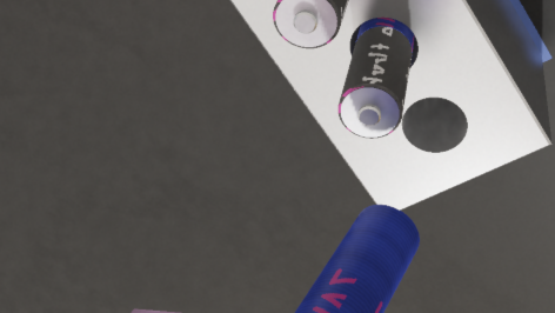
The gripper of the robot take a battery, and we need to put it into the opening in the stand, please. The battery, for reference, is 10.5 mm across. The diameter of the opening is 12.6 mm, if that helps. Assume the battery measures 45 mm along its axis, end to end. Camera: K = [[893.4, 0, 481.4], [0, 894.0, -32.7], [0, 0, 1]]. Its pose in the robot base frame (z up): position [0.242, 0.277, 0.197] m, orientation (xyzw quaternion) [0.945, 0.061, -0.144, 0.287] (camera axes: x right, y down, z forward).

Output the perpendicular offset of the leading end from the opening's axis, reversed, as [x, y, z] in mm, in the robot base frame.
[5.3, -2.7, -1.1]
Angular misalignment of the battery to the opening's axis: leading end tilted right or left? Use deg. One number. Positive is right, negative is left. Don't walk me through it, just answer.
16.1
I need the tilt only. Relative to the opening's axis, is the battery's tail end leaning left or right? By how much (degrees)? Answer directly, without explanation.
16.1 degrees left
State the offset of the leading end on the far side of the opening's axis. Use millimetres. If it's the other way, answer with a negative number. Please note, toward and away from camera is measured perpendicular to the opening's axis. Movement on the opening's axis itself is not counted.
-2.2
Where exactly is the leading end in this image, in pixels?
[388, 231]
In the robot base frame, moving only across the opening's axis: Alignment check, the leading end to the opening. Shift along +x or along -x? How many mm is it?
5.3 mm +x
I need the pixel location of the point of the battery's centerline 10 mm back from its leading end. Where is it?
[362, 274]
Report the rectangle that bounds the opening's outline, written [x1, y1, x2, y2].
[402, 97, 467, 152]
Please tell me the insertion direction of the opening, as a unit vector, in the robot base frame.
[-0.29, -0.18, -0.94]
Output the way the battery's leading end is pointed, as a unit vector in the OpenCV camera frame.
[0.28, -0.37, 0.88]
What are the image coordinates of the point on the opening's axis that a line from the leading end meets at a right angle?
[423, 246]
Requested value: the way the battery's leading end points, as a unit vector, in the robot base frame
[-0.01, -0.18, -0.98]
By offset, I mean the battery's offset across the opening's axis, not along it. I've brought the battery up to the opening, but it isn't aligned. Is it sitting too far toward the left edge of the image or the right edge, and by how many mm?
The left edge, 5.6 mm
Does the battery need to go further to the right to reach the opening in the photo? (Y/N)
Y
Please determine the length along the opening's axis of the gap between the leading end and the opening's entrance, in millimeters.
33.4
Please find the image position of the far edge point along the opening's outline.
[431, 152]
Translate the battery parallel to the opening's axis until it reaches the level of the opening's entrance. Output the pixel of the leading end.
[406, 112]
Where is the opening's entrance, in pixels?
[434, 125]
